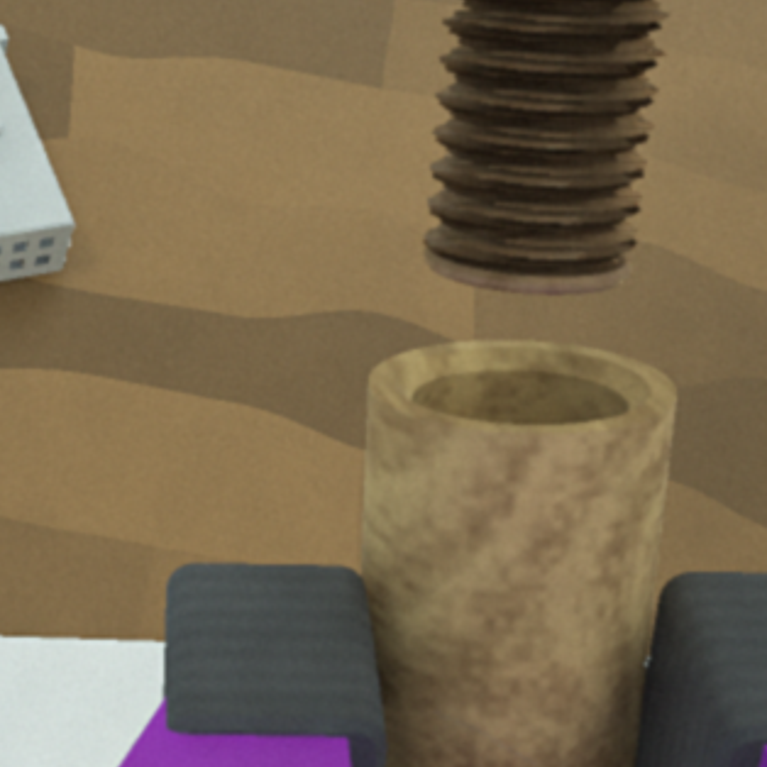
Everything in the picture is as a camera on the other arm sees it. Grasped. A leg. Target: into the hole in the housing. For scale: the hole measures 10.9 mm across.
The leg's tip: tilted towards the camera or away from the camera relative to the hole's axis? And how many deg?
towards, 1°
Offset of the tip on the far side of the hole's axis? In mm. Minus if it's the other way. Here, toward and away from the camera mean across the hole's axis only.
-4.8
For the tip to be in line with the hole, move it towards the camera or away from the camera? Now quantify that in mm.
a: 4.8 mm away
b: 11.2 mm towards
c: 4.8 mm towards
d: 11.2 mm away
a
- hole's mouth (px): [520, 383]
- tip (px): [525, 269]
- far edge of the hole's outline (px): [523, 352]
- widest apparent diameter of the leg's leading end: 207 px
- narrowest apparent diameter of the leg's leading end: 49 px
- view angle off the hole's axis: 73°
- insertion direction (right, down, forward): [0.01, 0.89, 0.45]
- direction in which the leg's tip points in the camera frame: [-0.04, 0.89, 0.45]
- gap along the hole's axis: 7.0 mm
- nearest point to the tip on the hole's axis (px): [531, 244]
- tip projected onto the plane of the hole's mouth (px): [514, 414]
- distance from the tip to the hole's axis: 4.8 mm
